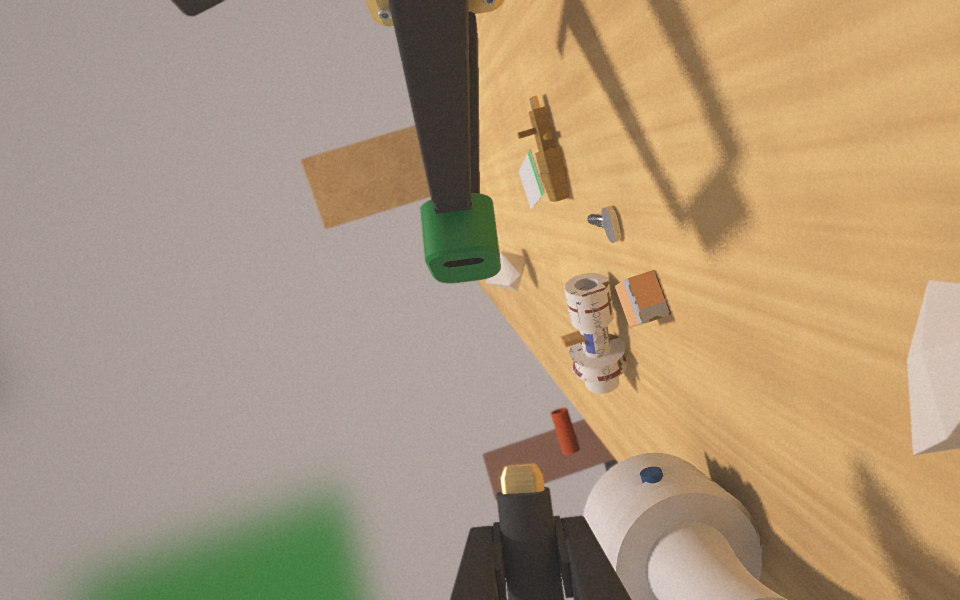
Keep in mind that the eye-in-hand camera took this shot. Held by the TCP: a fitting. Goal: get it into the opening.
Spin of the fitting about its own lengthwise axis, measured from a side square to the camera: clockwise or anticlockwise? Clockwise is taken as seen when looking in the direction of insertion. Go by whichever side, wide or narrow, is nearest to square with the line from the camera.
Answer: anticlockwise
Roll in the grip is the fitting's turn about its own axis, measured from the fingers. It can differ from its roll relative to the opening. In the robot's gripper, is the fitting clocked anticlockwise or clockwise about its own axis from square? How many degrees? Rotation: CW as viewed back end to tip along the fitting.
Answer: anticlockwise, 20°
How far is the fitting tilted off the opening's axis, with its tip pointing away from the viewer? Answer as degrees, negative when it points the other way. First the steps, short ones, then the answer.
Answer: If it were straight, the fitting would be seen about 92° from end-on
It's seen about 97° from end-on
Its back end leans 97 - 92 = 5° away from the viewer, so its tip points toward the viewer
=> -5
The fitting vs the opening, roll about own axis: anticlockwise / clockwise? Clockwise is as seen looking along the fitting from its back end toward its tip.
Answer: anticlockwise
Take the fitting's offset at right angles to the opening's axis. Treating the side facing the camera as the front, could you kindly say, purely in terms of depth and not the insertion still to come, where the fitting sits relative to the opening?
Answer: In front of it
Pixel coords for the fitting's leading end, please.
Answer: x=519, y=465
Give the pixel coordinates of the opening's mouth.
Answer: x=463, y=262
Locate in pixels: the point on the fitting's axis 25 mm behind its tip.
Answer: x=533, y=575
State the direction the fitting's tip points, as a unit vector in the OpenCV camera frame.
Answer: [-0.11, -0.98, 0.18]
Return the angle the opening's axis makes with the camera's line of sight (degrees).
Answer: 71°
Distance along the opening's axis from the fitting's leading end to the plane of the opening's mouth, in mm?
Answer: 54.3 mm
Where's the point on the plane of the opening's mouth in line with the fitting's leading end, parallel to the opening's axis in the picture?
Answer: x=493, y=255
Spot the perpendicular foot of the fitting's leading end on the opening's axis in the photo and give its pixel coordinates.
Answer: x=486, y=468
